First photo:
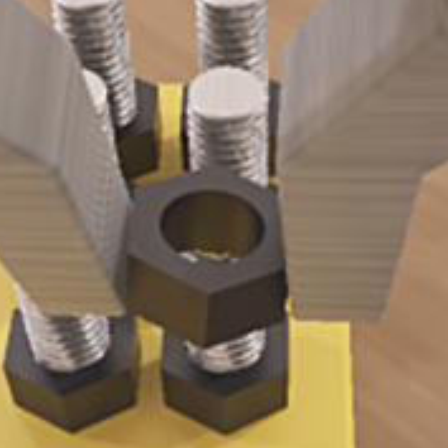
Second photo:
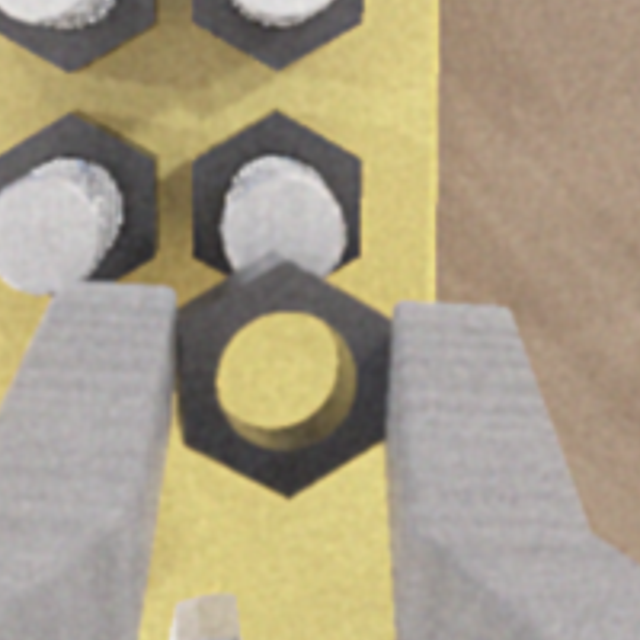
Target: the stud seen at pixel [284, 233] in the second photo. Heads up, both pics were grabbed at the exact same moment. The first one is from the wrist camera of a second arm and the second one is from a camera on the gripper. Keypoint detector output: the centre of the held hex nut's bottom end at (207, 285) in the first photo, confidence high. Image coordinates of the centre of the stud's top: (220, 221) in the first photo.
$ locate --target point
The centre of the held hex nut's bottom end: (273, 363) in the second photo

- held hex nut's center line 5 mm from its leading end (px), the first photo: (210, 251)
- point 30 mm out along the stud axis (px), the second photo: (299, 291)
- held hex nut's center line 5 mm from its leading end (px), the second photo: (281, 374)
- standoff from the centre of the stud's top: 1 mm
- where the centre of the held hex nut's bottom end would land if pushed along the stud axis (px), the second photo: (272, 360)
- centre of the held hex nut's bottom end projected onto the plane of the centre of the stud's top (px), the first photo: (207, 292)

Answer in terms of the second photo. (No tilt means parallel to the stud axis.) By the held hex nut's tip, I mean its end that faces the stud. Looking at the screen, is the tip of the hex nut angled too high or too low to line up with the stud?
Too low

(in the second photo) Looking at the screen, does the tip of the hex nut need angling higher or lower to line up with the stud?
Higher

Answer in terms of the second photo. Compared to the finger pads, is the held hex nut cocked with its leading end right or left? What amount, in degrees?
8 degrees left

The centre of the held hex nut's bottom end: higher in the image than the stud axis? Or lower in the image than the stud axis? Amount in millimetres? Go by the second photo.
10 mm lower

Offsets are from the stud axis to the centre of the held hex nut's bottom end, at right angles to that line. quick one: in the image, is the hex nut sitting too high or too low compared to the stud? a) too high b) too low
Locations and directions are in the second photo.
b

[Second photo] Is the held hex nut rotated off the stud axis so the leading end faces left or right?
left

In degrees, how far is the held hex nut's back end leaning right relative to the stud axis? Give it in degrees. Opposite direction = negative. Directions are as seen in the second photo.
6

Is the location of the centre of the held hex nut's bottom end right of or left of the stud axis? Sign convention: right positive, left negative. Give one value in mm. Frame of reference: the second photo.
-1

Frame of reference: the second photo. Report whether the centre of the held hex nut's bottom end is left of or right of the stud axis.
left

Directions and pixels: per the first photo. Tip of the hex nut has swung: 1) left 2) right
1

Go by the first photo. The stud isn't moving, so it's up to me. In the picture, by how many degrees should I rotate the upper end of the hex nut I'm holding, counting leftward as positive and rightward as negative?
6°
